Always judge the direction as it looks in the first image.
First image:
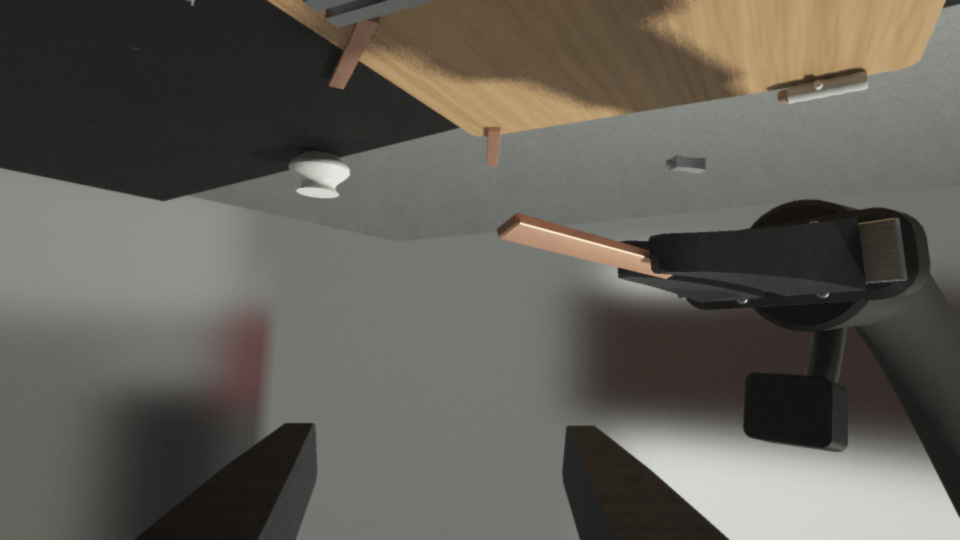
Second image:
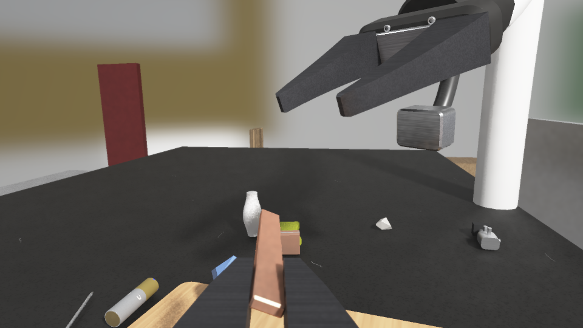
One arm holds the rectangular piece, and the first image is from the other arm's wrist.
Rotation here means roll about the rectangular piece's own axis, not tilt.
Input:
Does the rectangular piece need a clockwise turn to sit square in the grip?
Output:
Yes
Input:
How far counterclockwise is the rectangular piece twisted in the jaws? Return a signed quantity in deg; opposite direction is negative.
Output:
+21
